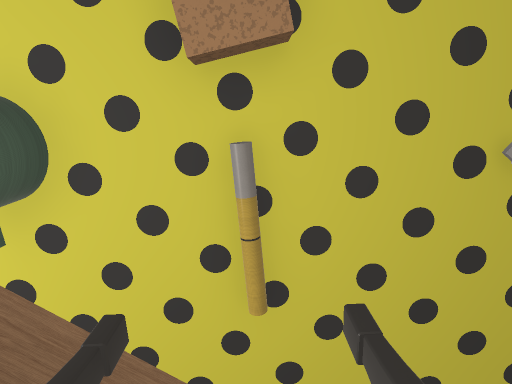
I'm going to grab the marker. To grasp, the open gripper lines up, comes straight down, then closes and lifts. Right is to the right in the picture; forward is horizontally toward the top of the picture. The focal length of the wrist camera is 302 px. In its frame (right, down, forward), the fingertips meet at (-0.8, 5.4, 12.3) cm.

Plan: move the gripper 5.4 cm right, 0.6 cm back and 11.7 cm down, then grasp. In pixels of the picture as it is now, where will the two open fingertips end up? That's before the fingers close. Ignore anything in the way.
(256, 232) and (367, 227)

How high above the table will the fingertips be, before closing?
0.6 cm

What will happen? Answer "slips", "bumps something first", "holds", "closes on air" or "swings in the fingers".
bumps something first

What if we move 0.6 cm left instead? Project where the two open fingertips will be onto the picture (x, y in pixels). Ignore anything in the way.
(111, 328) and (327, 318)
